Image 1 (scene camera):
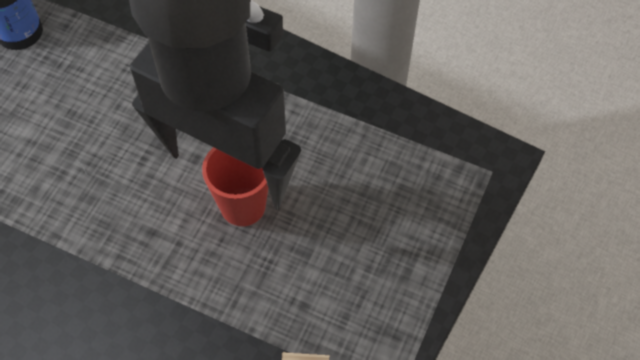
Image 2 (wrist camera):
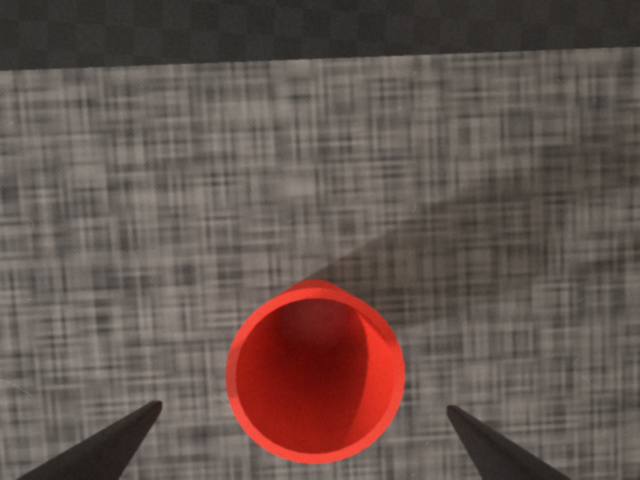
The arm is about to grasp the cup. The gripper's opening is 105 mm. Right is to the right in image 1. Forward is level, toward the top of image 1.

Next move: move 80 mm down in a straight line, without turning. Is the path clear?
No
